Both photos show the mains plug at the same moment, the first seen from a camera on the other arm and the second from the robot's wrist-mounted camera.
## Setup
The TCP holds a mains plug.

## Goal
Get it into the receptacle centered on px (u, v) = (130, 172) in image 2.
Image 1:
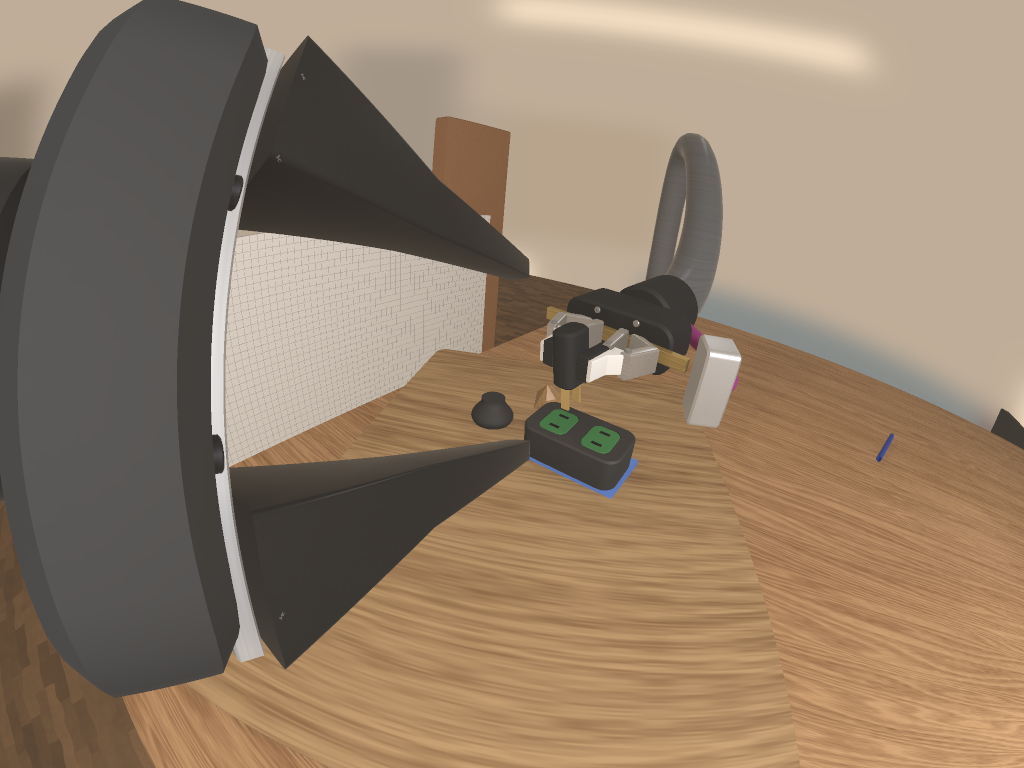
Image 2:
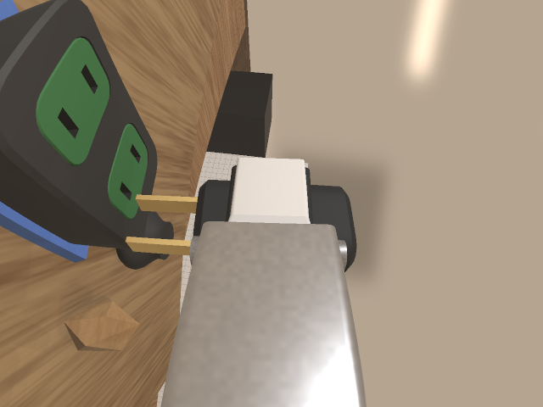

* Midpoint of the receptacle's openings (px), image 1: (559, 420)
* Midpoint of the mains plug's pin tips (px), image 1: (570, 405)
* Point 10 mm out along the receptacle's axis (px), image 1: (560, 408)
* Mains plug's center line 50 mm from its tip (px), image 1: (570, 339)
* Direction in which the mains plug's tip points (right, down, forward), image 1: [0.07, 0.87, 0.49]
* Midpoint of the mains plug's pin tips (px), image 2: (133, 222)
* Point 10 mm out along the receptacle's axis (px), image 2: (161, 172)
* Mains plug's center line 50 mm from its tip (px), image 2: (316, 231)
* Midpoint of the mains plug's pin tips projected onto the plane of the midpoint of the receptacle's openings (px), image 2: (120, 222)
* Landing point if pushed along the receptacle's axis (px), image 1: (570, 410)
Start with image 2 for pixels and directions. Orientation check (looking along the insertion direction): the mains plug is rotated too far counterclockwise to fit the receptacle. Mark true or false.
False
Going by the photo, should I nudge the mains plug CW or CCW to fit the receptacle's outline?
Nudge it 8° CCW.
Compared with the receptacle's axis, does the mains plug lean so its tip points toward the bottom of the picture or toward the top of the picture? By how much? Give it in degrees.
Up, 1 degree
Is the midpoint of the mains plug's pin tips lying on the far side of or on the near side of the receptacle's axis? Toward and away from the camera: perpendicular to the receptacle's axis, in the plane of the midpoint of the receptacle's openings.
Near side
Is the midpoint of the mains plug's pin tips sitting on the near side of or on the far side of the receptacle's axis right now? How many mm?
Near side, 6 mm
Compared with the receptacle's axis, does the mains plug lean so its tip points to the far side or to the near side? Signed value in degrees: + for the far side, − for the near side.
-5
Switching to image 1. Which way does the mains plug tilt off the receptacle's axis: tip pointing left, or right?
Right
